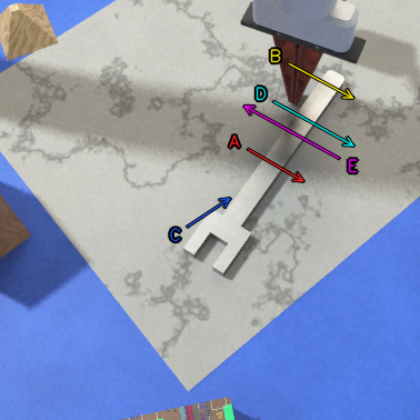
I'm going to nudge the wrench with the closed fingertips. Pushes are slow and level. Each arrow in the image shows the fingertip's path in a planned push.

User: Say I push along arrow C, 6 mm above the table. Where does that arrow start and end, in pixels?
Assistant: From (187, 226) to (229, 198)

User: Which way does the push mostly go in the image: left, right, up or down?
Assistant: right

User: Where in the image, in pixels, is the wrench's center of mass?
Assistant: (268, 172)

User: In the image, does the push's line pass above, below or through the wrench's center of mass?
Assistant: Through it

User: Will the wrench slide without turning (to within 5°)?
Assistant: Yes
